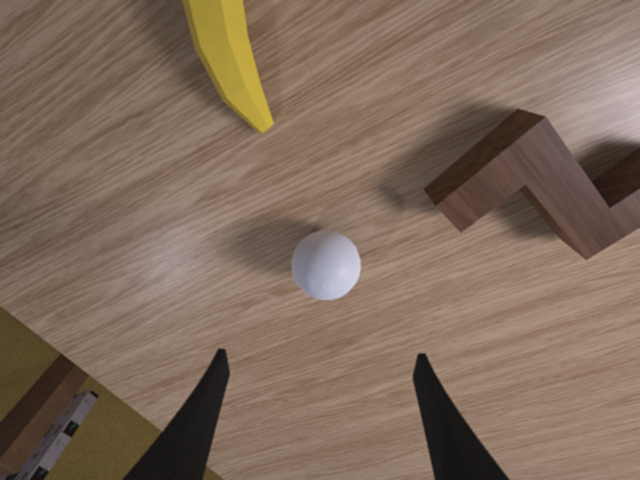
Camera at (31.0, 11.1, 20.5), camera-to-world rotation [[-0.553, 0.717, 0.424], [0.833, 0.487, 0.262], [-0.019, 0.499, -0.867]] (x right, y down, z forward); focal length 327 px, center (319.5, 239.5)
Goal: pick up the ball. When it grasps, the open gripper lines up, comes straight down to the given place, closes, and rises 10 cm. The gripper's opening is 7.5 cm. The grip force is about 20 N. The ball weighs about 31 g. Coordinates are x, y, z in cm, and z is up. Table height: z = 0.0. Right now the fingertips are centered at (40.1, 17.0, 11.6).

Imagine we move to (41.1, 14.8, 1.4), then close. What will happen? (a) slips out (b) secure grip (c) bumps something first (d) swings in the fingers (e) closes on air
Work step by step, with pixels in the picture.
Open fingertips: (232, 232) and (344, 234)
Their height above the table: 1.4 cm
Way in: a finger hits the ball at (345, 265).
Answer: c
